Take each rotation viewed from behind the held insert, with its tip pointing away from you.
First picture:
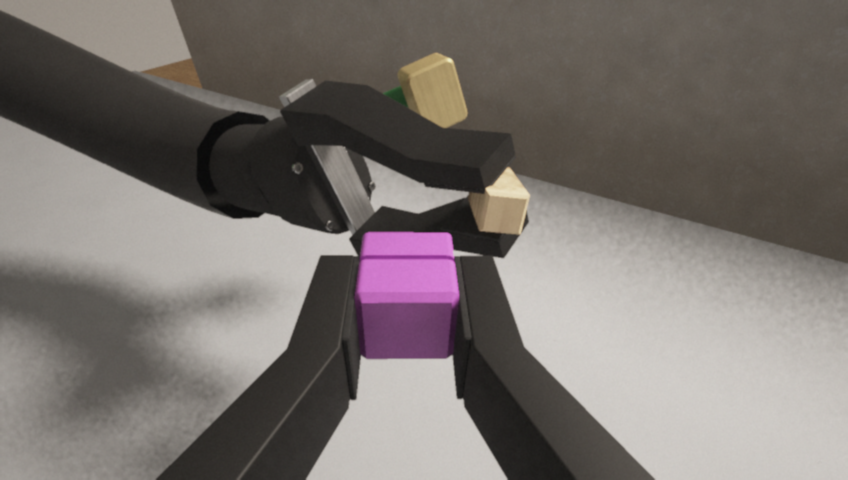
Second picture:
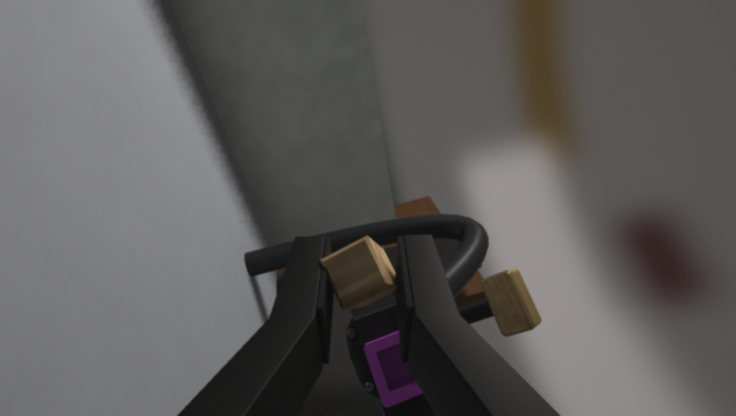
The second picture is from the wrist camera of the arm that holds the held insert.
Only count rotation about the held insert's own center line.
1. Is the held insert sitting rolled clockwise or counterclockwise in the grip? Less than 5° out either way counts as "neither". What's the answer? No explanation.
Counterclockwise
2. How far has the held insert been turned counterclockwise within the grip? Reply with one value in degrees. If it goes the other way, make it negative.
+25
